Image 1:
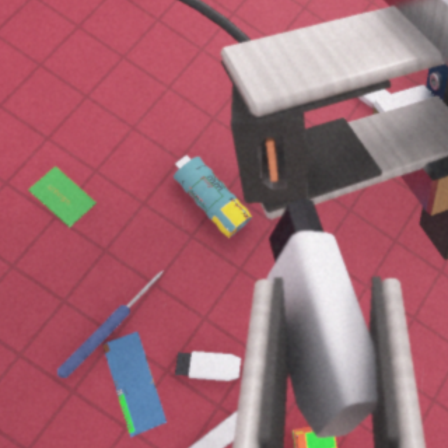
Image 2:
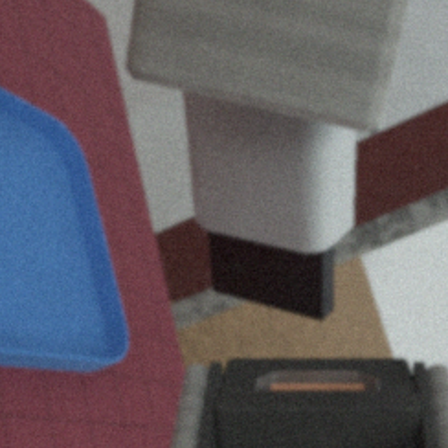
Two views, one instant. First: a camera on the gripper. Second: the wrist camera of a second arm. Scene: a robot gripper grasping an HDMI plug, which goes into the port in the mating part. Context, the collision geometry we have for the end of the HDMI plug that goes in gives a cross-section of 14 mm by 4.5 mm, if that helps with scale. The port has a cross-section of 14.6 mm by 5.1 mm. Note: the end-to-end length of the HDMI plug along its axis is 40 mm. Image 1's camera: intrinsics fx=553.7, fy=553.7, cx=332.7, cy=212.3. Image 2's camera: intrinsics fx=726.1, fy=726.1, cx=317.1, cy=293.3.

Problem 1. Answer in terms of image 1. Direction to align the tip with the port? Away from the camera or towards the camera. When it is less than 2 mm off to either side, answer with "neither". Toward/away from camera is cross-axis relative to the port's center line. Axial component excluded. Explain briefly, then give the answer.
Image 1: tip at [287, 222], port at [272, 164]
Image 2: tip at [276, 298], port at [317, 380]
Let g be the gap along the axis, d the offset away from image 1's camera, and s the offset to the right in image 1
s ≈ 2.6 mm
In image 1 it looks 11.2 mm out along the axis: 0.71 g + 0.71 d - 0.01 s = 11.2
In image 2 it looks -4.7 mm across the axis (right is positive): -1.0 d - 0.04 s = -4.7
Solving: g = 11.2 mm, d = 4.6 mm
=> towards
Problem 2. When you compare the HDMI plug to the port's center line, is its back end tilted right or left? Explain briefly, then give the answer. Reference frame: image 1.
Tip at [287, 222]
30 mm back along its center line: [329, 360]
If it were straight, that would be at [295, 366]
The difference has a component of 35.0 px right
At about 6.19 px/mm, that's 35.0 / 6.19 = 5.7 mm
Its back end leans asin(5.7 / 30) = 11° that way, so its tip points left
=> right
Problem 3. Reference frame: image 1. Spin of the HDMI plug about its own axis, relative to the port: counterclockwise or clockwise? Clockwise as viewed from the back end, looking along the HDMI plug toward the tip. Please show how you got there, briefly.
Across its tip, its midline runs from [277, 221] to [298, 223]
Matched to the port, that would run from [276, 224] to [299, 219]
So it's rolled about 27° clockwise
=> clockwise
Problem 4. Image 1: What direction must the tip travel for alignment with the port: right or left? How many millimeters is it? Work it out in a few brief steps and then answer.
Tip at [287, 222], port at [272, 164]
Gap along the axis ≈ 11.4 mm
Pushed straight in, it lands at [285, 180]
Its miss has a component of 12.8 px right
Scale that way ≈ 4.89 px/mm
Offset = 12.8 / 4.89 = 2.6 mm
=> 2.6 mm left
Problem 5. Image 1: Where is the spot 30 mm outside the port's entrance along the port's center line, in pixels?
[276, 291]
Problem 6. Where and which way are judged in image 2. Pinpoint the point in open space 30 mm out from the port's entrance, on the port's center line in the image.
[317, 127]
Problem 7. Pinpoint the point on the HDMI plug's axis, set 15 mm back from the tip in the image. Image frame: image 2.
[271, 172]
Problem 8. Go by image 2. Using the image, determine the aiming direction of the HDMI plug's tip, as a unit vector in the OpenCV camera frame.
[0.00, 0.86, 0.51]
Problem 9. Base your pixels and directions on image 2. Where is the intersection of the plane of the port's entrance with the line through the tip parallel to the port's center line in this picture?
[278, 389]
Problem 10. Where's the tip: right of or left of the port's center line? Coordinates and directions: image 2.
left
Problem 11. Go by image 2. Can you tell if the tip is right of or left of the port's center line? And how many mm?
4.7 mm left
